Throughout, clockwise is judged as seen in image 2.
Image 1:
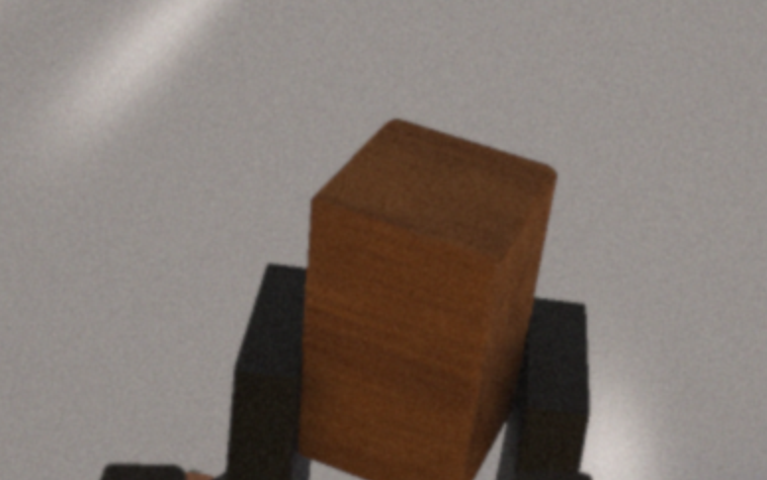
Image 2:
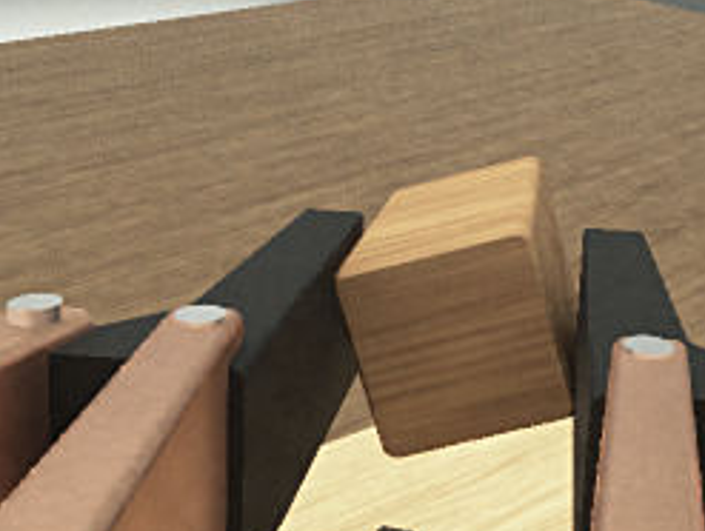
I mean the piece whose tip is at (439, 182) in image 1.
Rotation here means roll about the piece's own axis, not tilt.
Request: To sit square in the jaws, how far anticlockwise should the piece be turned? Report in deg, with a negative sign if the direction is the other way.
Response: -18
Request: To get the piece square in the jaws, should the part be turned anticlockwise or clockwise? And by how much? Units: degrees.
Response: Clockwise, 18°
